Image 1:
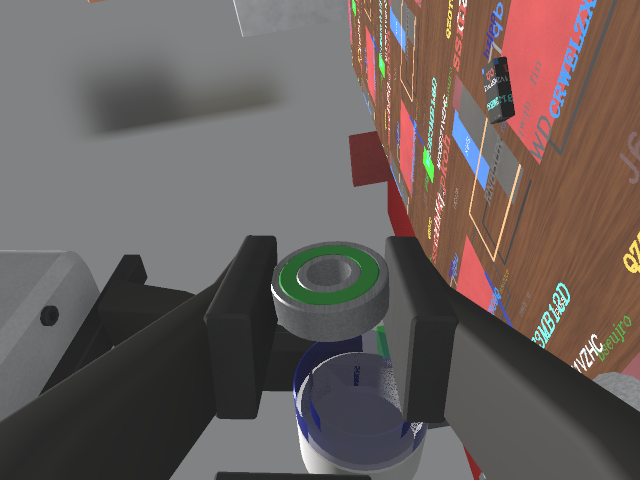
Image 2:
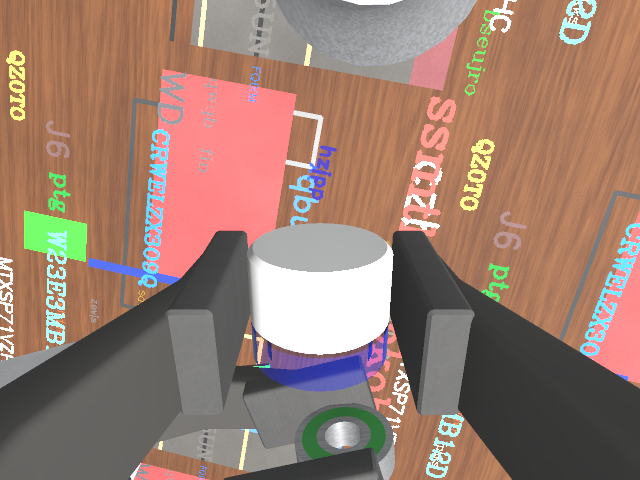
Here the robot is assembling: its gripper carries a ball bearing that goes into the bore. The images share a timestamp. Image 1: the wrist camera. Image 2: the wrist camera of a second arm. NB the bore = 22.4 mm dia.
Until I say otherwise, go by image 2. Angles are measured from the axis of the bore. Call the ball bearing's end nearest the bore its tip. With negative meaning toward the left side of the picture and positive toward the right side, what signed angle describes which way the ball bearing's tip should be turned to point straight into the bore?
+6°
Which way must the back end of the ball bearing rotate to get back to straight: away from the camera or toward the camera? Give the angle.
Away from the camera, 4°
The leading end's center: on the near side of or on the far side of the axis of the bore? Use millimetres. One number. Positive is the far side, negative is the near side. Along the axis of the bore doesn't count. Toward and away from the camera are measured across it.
-6
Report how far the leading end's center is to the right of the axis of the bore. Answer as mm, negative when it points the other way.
5
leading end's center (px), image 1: [332, 300]
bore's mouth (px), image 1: [362, 381]
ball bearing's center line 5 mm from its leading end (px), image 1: [329, 279]
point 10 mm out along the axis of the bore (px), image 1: [363, 350]
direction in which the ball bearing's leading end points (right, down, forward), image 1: [0.11, 0.85, 0.52]
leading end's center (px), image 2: [343, 434]
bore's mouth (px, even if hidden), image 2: [320, 347]
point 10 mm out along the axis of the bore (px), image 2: [320, 385]
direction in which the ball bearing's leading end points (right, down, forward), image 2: [-0.10, -0.96, -0.27]
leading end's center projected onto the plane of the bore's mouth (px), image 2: [345, 364]
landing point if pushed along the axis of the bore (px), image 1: [333, 360]
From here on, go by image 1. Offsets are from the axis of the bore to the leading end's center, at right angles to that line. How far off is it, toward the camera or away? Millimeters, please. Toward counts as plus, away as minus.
-5 mm
